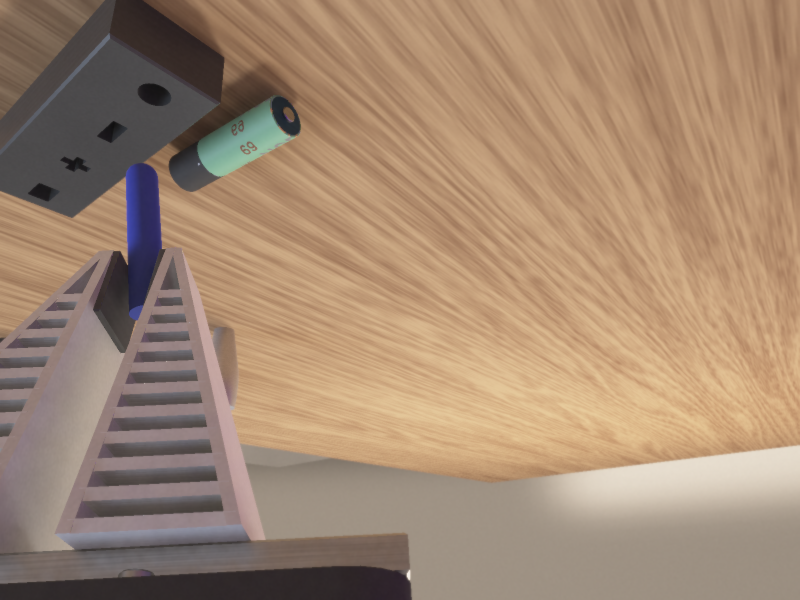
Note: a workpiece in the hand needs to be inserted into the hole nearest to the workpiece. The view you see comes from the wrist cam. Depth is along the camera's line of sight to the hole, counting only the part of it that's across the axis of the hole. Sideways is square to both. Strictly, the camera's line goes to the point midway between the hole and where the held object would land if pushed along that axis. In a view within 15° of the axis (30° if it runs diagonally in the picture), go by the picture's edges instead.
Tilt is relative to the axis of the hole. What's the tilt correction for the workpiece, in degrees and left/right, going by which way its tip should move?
7° right
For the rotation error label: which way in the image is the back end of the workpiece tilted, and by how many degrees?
Right, 7°
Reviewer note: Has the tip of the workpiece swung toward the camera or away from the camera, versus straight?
The tip has swung 8° away from the camera.
